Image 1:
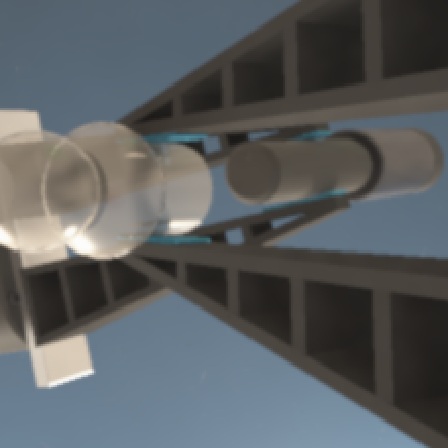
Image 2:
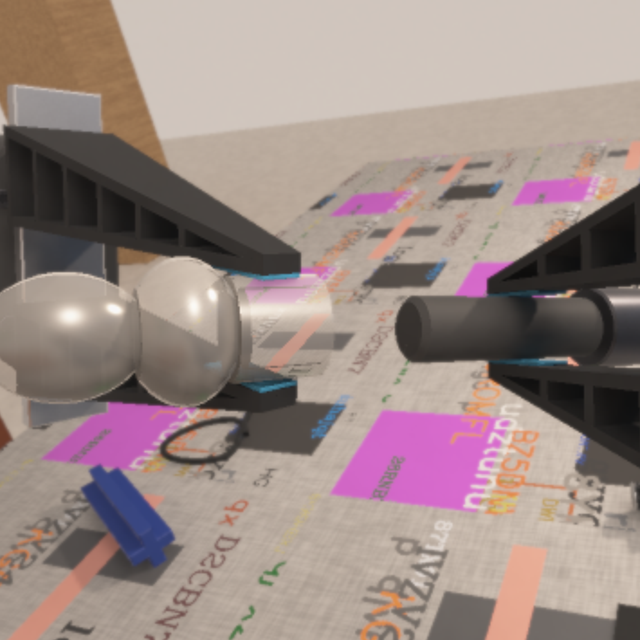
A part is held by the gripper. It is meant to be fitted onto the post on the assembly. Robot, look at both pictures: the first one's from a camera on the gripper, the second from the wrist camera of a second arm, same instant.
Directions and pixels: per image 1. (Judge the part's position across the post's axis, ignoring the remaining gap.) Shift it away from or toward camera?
Toward
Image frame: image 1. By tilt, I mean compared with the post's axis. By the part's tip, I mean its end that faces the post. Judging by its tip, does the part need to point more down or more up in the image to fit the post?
up
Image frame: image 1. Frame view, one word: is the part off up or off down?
down
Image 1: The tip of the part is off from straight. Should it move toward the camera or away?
toward
